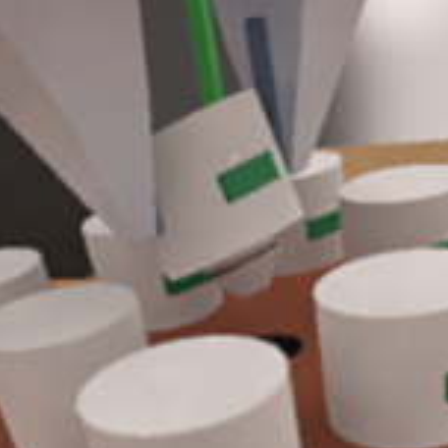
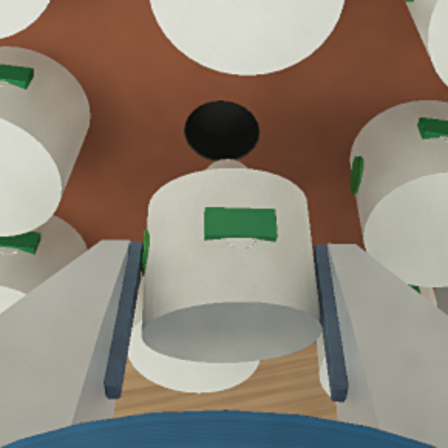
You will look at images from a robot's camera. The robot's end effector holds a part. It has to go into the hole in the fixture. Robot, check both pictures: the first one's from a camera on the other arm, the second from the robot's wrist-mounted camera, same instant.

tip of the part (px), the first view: (254, 290)
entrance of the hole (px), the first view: (266, 349)
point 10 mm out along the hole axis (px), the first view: (259, 306)
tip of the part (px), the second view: (226, 169)
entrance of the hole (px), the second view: (221, 132)
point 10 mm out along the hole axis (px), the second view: (219, 160)
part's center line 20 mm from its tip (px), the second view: (229, 261)
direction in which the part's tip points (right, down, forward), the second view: [-0.04, -0.77, 0.64]
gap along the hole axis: 14.4 mm
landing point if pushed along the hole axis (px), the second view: (230, 127)
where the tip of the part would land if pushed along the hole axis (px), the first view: (264, 353)
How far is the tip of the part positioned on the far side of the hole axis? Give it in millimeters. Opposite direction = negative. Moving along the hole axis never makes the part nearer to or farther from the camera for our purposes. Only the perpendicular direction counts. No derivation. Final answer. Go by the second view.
-1.5
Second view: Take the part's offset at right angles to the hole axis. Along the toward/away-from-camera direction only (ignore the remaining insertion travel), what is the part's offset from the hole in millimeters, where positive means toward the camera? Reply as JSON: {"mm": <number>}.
{"mm": 1.5}
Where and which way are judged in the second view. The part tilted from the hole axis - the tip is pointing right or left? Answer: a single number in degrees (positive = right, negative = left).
-5
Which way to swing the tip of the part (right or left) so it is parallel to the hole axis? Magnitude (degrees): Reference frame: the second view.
5 deg right
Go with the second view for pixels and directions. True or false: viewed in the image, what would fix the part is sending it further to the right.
False
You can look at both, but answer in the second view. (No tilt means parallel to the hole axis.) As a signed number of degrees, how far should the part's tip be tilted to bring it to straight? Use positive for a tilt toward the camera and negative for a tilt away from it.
-18°
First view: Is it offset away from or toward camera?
Toward
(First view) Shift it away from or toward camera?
Away
